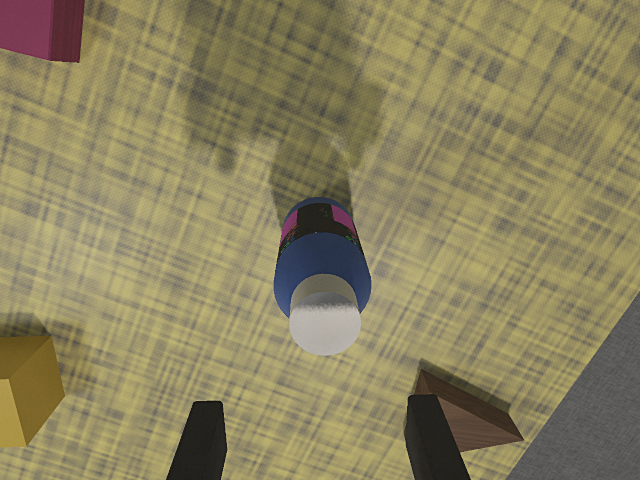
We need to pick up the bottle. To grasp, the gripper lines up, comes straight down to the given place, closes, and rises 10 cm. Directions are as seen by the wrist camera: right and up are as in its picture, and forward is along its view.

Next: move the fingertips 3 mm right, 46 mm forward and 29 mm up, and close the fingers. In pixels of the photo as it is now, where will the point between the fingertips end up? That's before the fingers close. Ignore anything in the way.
[325, 311]

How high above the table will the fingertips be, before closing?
100 mm

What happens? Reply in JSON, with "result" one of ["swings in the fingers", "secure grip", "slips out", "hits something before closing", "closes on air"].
{"result": "secure grip"}
